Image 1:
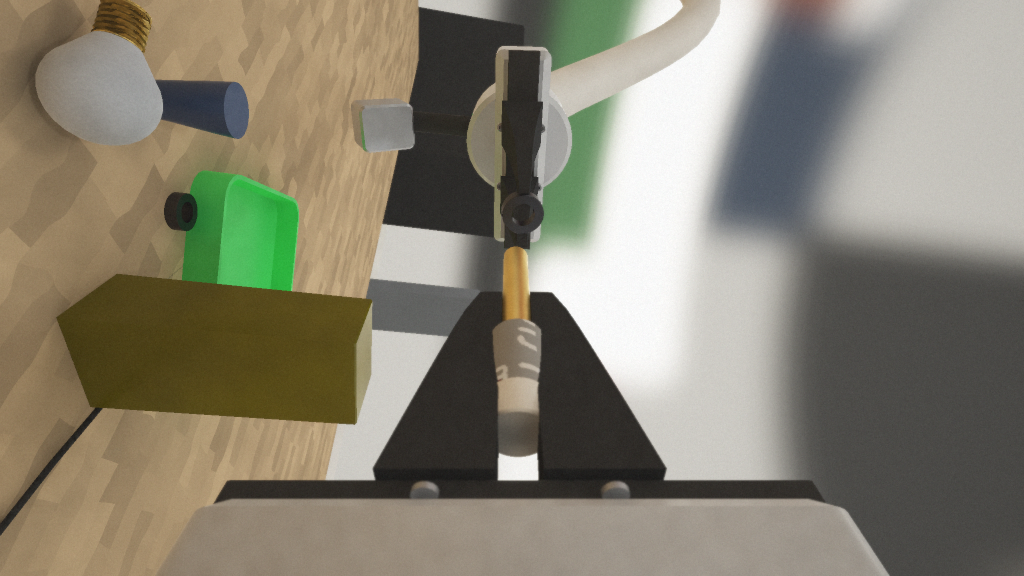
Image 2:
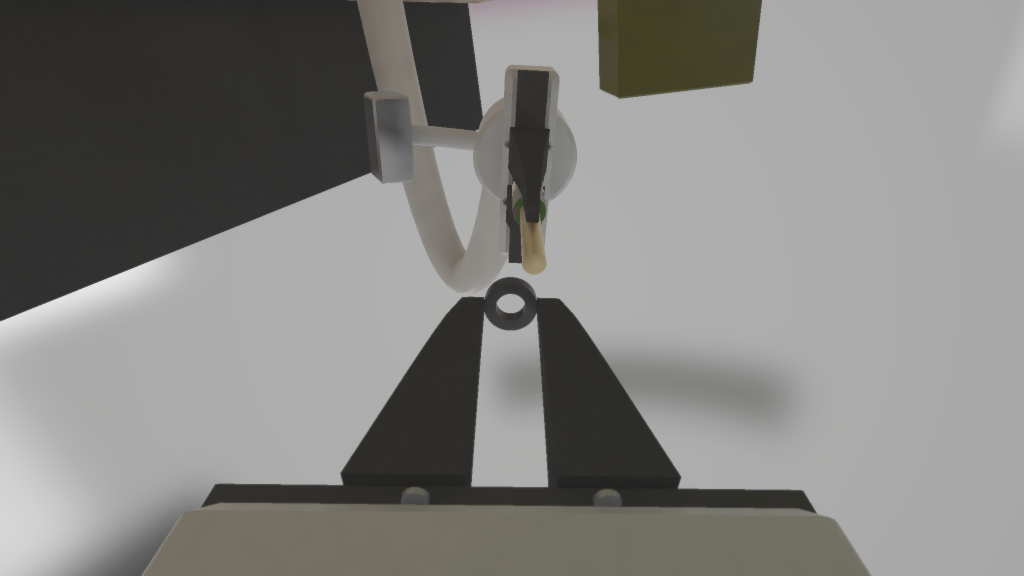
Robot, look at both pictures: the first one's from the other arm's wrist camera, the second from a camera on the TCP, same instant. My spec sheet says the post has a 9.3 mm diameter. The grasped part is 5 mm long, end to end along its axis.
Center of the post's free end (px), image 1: (515, 257)
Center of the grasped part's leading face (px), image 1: (523, 215)
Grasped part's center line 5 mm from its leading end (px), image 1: (521, 210)
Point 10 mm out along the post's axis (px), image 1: (515, 245)
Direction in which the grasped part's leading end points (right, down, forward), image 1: [0.10, 0.52, -0.85]
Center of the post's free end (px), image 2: (534, 263)
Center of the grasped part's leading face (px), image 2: (510, 300)
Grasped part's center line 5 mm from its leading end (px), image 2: (510, 307)
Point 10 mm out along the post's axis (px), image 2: (535, 276)
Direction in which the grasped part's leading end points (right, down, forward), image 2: [0.00, -0.42, 0.91]
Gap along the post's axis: 22 mm
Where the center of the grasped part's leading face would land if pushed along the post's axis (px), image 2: (510, 270)
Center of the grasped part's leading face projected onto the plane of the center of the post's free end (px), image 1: (524, 236)
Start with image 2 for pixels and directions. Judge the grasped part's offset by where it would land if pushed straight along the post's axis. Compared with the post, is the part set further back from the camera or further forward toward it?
Further back
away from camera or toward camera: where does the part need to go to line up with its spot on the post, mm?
toward camera, 2 mm
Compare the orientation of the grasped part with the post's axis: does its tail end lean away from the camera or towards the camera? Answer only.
Towards
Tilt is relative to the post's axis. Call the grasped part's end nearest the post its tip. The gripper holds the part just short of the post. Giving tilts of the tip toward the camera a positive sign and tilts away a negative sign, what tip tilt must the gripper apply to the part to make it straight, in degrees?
+6°
